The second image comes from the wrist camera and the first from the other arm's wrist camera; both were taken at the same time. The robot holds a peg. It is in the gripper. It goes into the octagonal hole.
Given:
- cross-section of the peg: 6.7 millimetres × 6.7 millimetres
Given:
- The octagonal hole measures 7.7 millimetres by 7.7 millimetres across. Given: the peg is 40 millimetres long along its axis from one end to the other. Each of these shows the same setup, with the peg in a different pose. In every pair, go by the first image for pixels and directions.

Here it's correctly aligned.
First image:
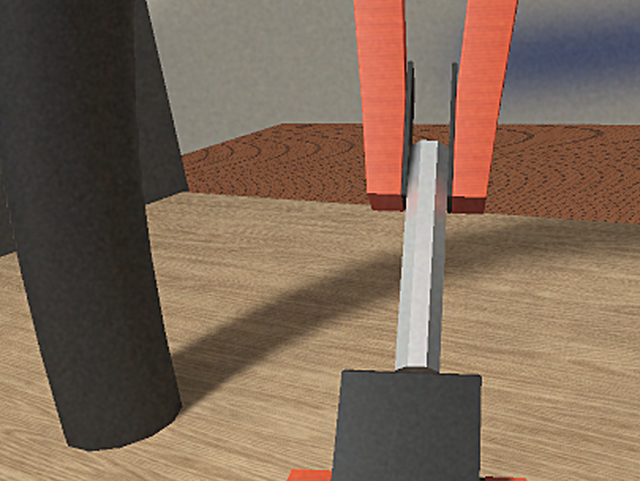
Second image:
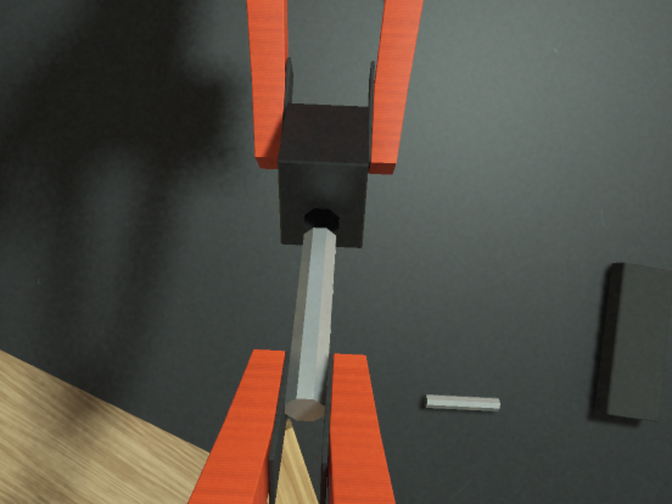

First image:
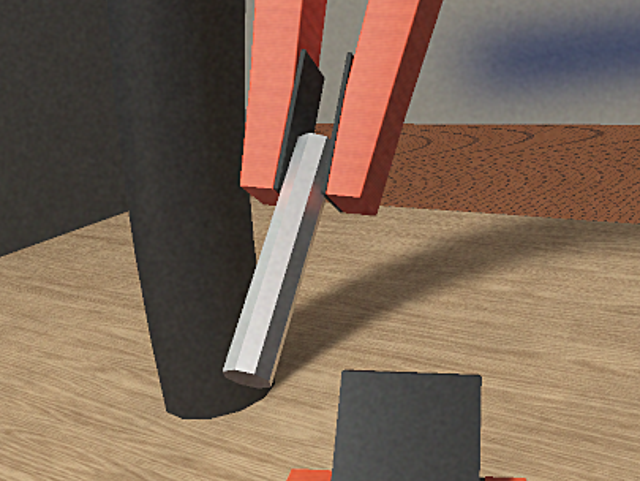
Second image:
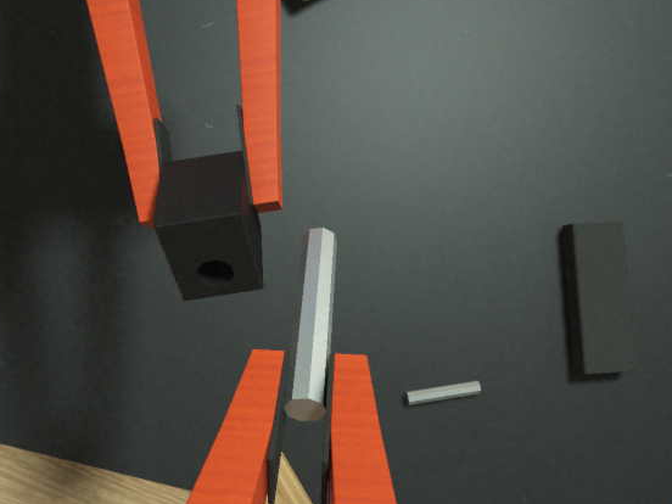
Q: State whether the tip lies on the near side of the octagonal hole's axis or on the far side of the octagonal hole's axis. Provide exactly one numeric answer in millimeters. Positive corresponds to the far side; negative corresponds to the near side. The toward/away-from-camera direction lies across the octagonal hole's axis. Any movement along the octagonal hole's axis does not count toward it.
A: -3.2
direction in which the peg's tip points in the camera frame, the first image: [-0.19, 0.88, -0.44]

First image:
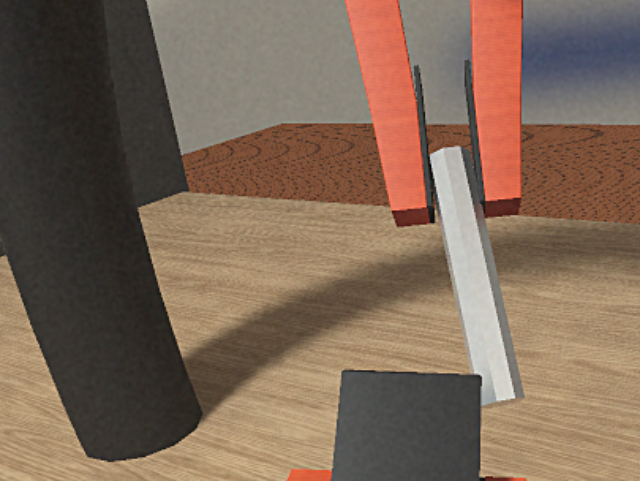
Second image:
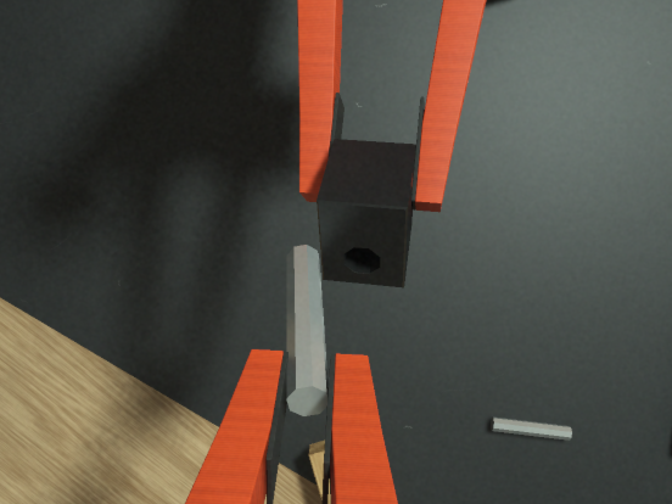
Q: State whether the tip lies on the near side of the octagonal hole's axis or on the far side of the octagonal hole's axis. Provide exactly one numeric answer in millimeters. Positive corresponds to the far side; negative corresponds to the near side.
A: -0.3
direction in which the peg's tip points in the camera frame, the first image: [0.19, 0.94, -0.28]

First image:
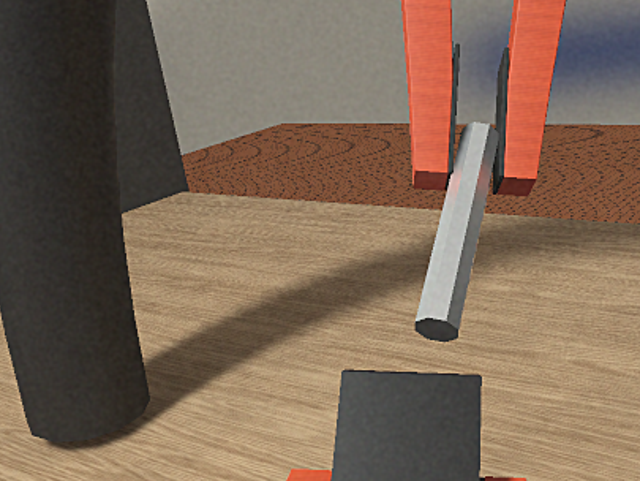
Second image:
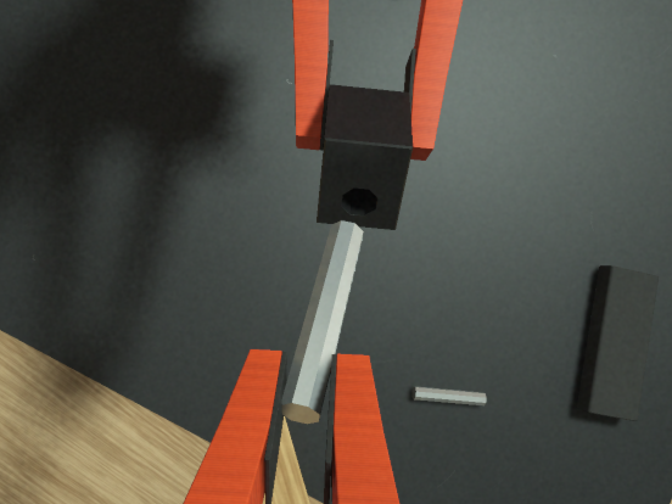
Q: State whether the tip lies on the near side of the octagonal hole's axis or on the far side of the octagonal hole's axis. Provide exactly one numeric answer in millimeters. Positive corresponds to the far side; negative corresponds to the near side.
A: -1.9
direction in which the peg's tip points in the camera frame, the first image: [-0.19, 0.81, -0.55]

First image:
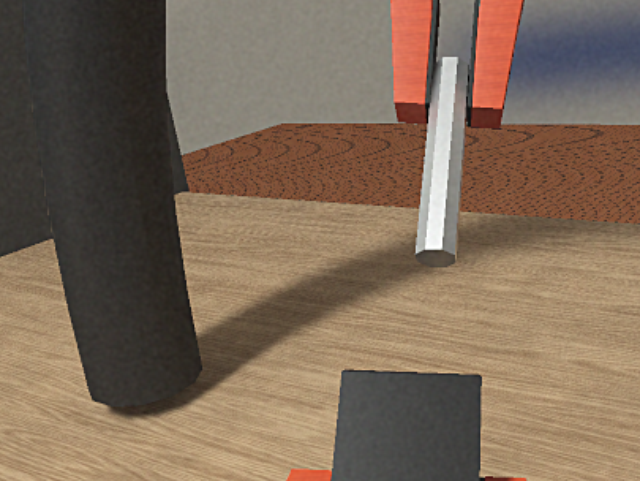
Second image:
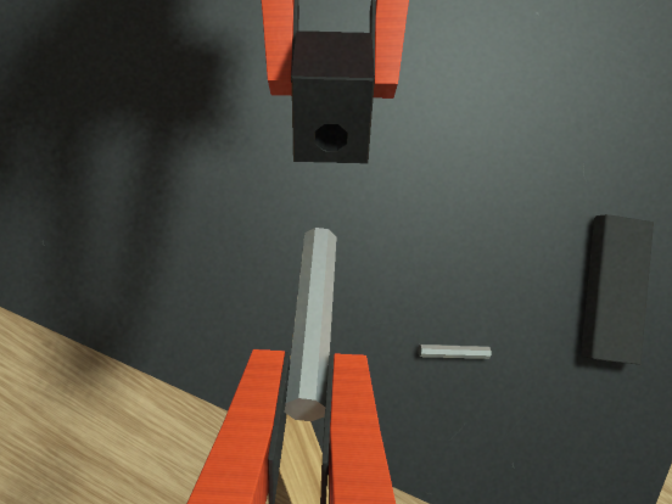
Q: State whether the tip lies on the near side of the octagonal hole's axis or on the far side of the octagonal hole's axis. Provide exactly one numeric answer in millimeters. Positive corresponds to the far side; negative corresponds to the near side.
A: 5.7
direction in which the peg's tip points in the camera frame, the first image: [-0.07, 0.89, -0.44]
